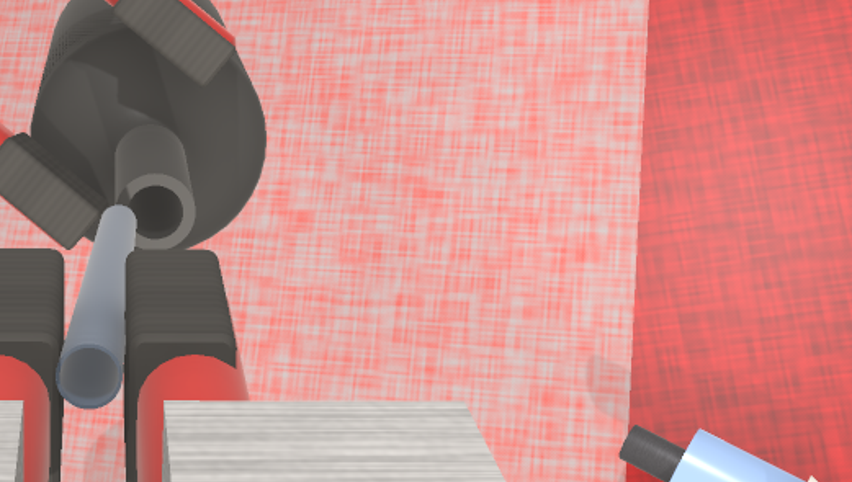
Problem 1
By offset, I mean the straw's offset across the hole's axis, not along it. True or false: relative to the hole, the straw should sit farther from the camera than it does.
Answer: False
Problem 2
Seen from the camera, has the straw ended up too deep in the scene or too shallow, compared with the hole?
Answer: Too deep
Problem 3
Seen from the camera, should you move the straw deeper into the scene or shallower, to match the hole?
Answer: Shallower
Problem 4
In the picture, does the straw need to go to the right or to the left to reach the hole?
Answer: It needs to go to the right.
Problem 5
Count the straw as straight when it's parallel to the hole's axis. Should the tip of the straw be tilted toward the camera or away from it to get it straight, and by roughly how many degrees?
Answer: Toward the camera, 9.5°
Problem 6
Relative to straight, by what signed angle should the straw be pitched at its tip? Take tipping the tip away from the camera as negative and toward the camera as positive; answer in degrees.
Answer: +9.5°
